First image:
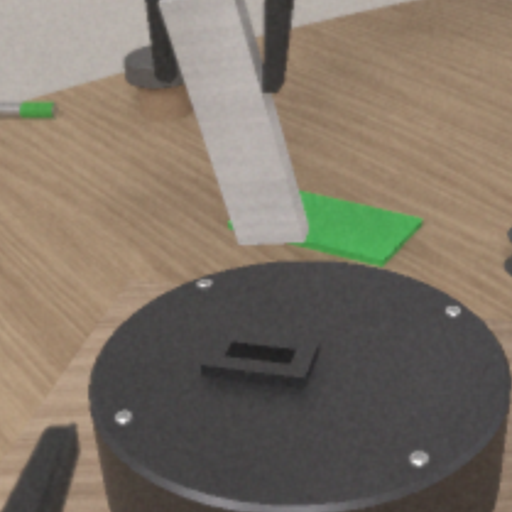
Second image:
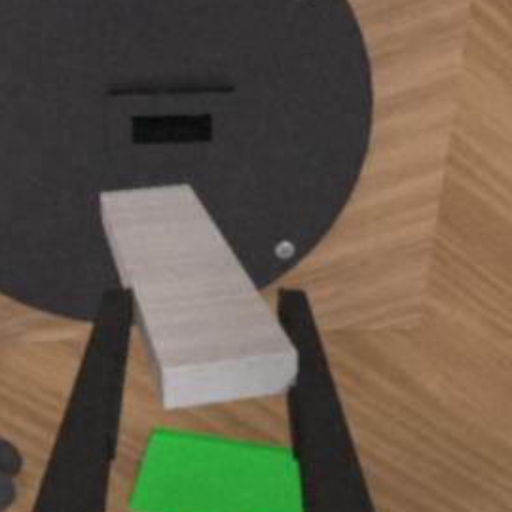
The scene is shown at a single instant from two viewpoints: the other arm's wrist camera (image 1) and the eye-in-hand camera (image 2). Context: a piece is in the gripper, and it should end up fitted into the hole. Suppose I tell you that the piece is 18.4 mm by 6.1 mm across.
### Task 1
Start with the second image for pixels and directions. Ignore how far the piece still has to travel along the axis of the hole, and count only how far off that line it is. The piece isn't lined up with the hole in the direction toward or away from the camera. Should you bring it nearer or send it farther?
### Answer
Farther

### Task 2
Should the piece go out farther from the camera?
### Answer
Yes

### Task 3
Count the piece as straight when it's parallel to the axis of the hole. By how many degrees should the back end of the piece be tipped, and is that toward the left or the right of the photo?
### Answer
9.3°, toward the left.

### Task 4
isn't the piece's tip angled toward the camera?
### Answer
no

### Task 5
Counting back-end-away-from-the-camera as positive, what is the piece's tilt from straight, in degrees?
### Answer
-10.4 degrees

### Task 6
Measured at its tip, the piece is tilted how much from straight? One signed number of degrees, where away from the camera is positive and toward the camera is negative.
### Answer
+10.4°

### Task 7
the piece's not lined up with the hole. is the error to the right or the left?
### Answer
to the left
